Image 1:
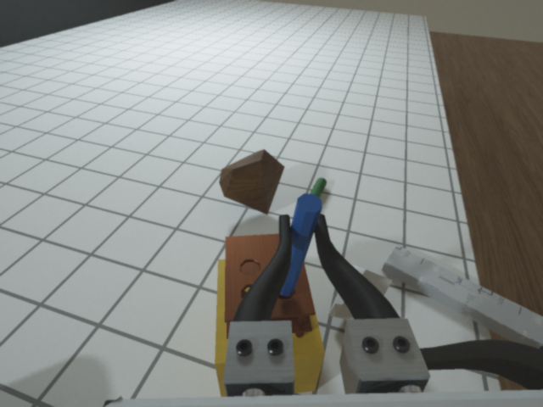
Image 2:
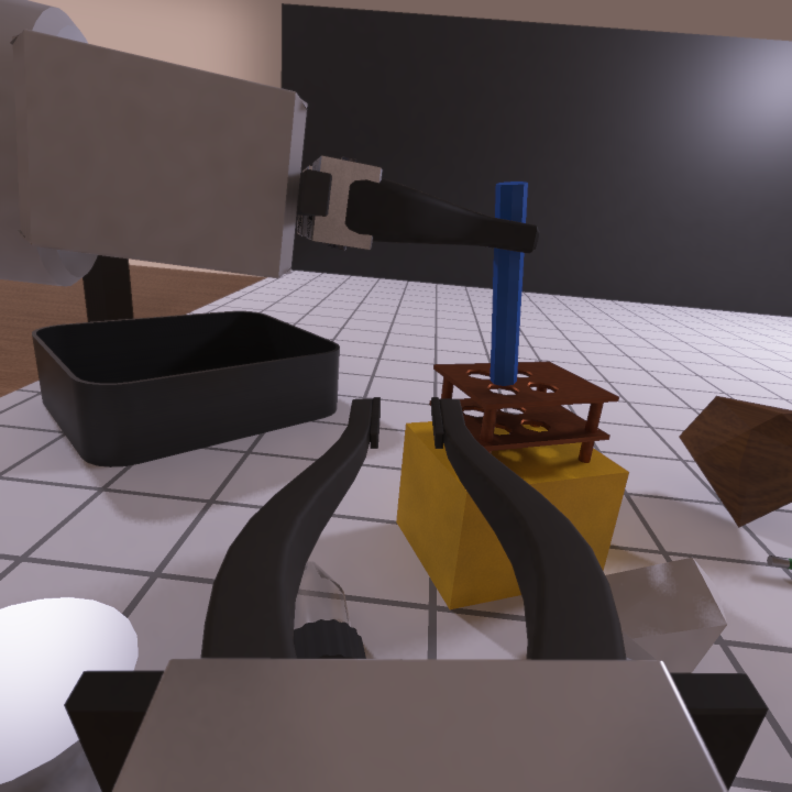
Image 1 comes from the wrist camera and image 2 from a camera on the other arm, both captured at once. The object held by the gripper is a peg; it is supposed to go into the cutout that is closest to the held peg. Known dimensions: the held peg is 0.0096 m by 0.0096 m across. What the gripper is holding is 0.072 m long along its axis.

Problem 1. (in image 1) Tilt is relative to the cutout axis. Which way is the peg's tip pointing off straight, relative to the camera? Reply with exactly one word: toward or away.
away
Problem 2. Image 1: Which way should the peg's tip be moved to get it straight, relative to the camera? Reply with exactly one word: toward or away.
toward
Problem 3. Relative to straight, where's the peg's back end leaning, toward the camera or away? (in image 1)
It's leaning toward the camera.
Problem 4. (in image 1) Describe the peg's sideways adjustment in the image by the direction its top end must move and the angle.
Left, 5°
